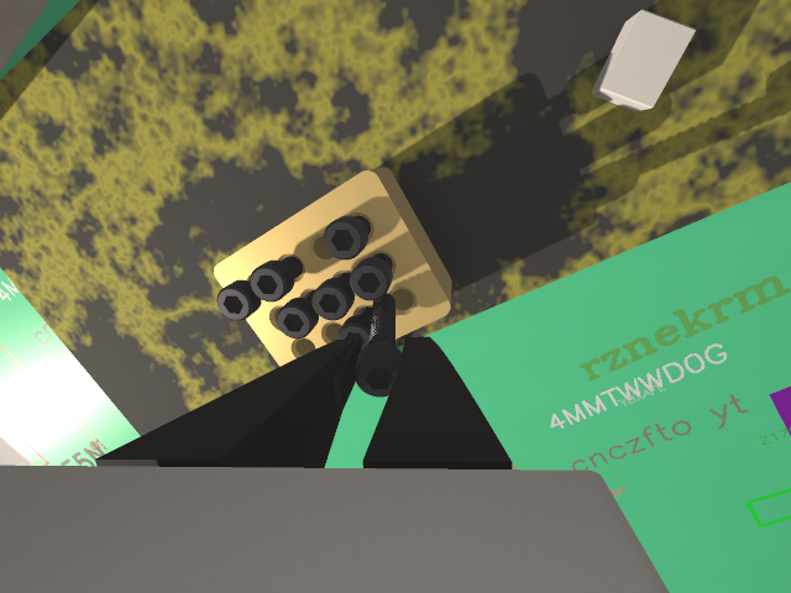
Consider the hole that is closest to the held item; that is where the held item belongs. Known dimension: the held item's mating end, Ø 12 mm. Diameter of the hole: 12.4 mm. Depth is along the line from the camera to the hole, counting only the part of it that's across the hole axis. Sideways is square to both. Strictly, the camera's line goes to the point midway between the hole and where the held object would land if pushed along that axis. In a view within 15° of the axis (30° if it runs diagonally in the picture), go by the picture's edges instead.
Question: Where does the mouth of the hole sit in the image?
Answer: (401, 301)
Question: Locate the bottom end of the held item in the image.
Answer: (384, 302)
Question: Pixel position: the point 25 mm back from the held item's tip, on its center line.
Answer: (383, 324)
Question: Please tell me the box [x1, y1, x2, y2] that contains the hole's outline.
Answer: [390, 290, 413, 311]
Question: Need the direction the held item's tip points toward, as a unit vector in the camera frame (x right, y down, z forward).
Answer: [0.00, -0.40, 0.92]
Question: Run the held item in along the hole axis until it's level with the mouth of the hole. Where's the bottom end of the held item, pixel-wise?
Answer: (385, 299)
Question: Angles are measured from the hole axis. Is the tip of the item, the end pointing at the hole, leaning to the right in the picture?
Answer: No
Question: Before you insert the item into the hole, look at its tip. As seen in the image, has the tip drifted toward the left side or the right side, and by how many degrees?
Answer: The left side, 9 degrees
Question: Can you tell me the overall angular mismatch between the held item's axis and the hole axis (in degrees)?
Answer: 9
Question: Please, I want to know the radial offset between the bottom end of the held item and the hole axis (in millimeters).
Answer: 8.7
